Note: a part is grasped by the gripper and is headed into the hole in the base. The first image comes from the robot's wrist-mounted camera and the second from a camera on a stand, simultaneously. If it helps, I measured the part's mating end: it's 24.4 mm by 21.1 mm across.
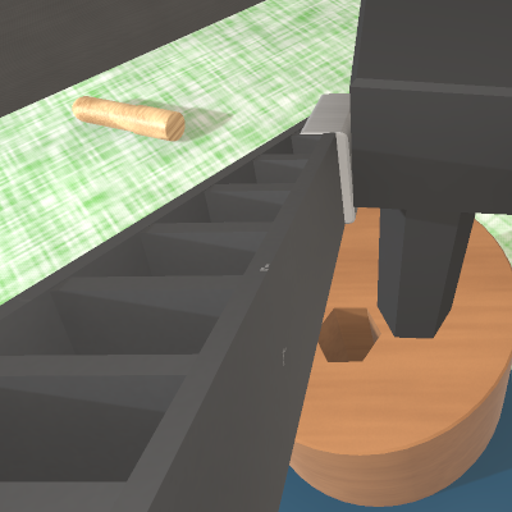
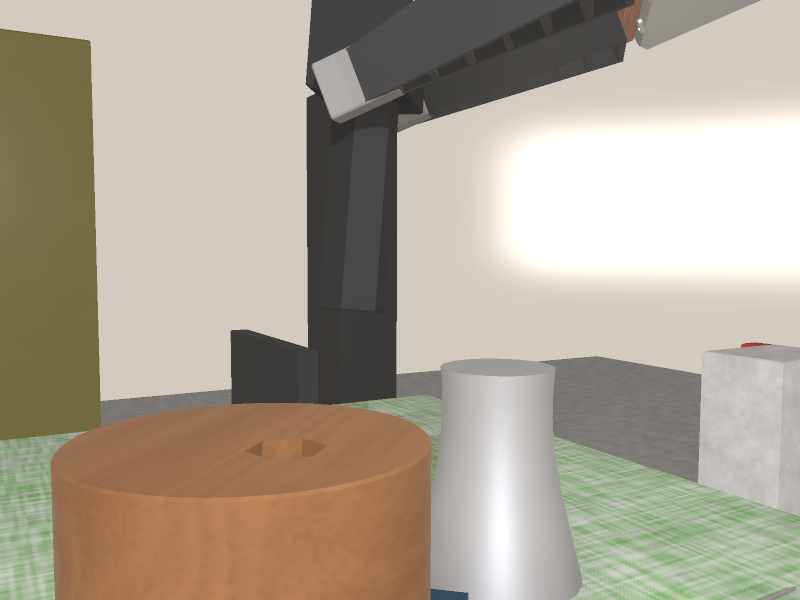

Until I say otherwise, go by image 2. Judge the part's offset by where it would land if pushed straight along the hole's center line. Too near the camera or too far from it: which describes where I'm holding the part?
Too far from it.
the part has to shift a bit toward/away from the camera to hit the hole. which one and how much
toward, 22 mm
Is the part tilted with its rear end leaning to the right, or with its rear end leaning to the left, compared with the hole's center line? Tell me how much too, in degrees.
4.5 degrees right
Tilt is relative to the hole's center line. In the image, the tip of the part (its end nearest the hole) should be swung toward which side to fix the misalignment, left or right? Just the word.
right
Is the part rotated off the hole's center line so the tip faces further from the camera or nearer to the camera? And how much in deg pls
4.7 degrees nearer
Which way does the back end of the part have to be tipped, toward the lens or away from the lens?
Toward the lens
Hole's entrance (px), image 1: (347, 333)
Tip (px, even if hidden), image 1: (414, 308)
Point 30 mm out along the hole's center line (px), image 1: (337, 295)
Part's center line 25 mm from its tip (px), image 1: (419, 269)
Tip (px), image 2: (351, 310)
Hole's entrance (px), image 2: (286, 448)
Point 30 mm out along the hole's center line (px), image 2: (286, 358)
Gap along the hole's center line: 44 mm
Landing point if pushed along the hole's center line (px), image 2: (351, 430)
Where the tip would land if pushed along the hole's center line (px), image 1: (418, 365)
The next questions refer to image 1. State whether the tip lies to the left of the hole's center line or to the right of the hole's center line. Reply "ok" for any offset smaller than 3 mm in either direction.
Right
